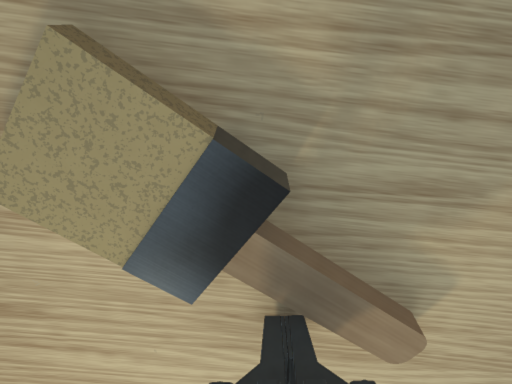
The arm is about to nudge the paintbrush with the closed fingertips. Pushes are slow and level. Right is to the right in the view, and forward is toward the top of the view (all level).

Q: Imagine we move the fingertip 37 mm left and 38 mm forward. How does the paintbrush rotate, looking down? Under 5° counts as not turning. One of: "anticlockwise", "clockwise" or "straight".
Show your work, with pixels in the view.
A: The push goes from (283, 331) to (177, 251).
In the view, it goes mostly left.
The center of mass is at (213, 226).
The push's line passes below the center of mass.
Pushing left, below the center of mass, turns it clockwise.
Answer: clockwise
